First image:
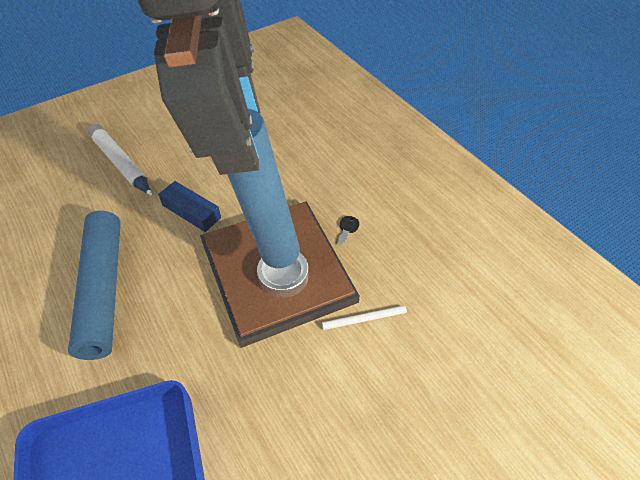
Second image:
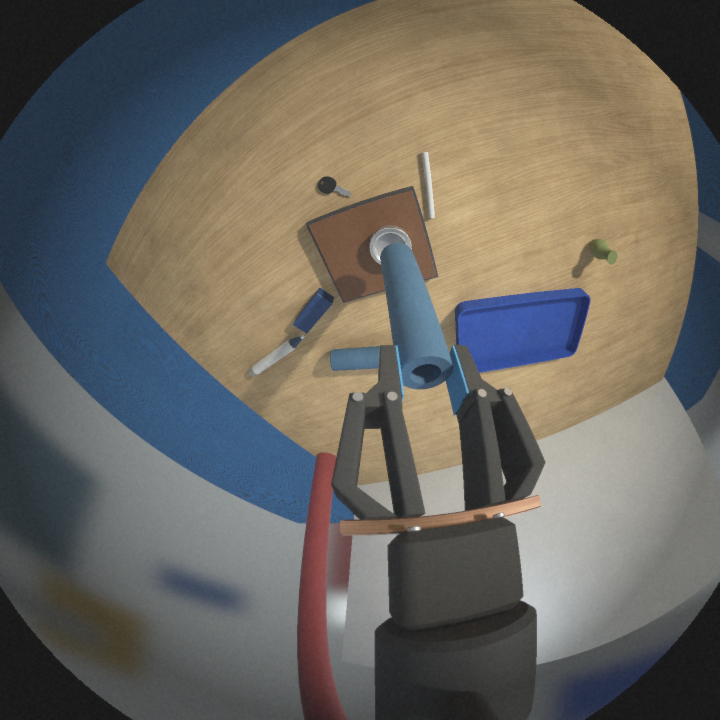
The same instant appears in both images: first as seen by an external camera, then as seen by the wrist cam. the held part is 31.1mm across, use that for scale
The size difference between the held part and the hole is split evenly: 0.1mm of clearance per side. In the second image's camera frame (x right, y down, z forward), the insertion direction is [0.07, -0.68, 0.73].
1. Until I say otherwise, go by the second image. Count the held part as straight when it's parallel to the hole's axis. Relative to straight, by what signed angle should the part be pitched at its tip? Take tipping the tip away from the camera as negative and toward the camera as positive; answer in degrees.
-7°

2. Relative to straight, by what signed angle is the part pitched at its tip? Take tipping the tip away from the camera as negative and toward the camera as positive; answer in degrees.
+7°

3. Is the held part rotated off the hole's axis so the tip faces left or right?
Left

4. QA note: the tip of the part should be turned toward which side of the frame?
Right
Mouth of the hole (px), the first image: [282, 267]
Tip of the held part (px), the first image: [280, 251]
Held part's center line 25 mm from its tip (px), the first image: [274, 233]
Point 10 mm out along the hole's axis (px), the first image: [281, 261]
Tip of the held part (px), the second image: [396, 257]
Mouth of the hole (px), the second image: [390, 248]
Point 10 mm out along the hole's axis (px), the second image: [391, 251]
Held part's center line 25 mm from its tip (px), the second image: [400, 270]
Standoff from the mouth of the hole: 29 mm
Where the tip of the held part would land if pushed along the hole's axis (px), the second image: [395, 248]
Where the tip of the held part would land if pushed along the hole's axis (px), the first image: [282, 272]
